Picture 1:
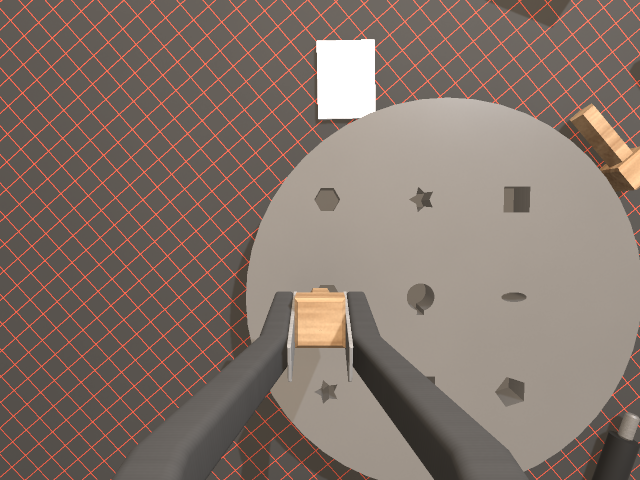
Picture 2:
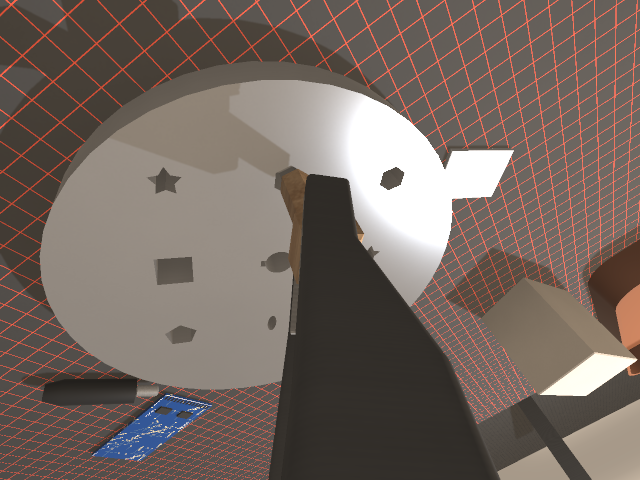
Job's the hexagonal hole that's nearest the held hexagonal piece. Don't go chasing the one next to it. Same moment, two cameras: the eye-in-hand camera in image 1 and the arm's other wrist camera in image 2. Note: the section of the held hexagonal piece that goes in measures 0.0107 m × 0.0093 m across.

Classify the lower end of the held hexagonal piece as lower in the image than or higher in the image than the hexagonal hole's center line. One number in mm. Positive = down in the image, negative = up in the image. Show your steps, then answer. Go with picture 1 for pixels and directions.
Tip at (320, 300), hexagonal hole at (327, 297)
Gap along the axis ≈ 6.8 mm
Pushed straight in, it lands at (320, 296)
Its miss has a component of 0.4 px up in the image
Scale that way ≈ 2.52 px/mm
Offset = 0.4 / 2.52 = 0.2 mm
So: -0.2
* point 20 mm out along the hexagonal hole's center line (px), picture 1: (328, 307)
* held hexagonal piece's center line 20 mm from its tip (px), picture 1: (320, 311)
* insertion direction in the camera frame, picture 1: [0.00, -0.07, 1.00]
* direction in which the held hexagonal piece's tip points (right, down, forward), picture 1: [0.00, -0.07, 1.00]
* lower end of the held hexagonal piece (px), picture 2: (295, 183)
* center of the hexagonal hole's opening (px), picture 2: (289, 180)
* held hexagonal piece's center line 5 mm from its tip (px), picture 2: (299, 192)
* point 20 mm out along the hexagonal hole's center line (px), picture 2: (304, 215)
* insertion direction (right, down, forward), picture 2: [-0.28, -0.63, 0.72]
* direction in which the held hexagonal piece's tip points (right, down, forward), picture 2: [-0.28, -0.63, 0.72]
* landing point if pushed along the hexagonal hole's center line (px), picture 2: (290, 172)
